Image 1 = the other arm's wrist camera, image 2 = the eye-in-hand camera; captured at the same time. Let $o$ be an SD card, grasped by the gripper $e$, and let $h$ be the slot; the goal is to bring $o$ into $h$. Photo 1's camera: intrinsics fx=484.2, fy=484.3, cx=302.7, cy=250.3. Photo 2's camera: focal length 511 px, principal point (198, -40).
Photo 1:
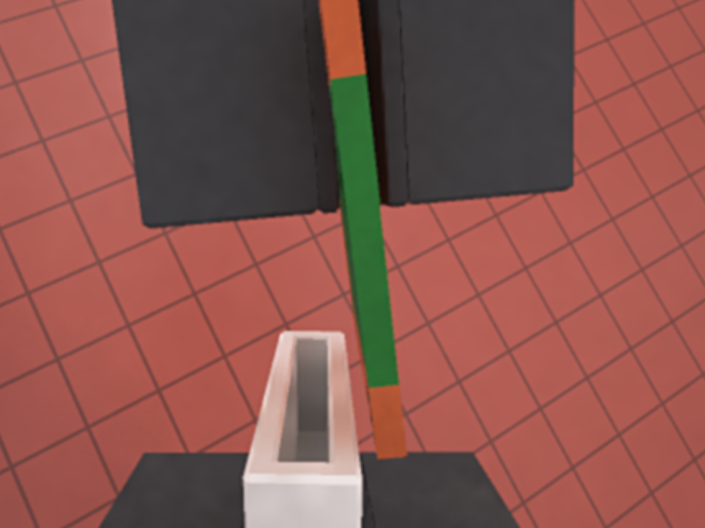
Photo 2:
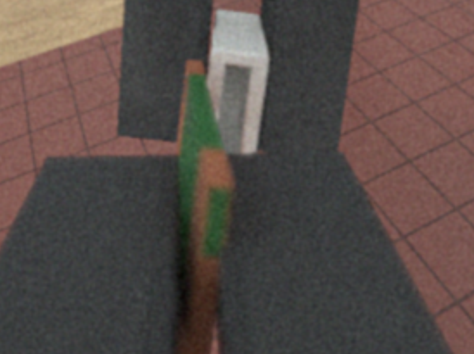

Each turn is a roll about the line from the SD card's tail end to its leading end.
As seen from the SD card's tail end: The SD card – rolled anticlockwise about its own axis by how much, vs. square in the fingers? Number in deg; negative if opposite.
-7

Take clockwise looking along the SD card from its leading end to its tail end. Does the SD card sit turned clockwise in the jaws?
No

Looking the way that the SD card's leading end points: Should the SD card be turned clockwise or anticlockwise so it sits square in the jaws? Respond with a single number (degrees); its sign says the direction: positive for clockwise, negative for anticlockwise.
-7

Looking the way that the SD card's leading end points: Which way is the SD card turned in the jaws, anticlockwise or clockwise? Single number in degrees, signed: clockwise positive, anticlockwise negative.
7
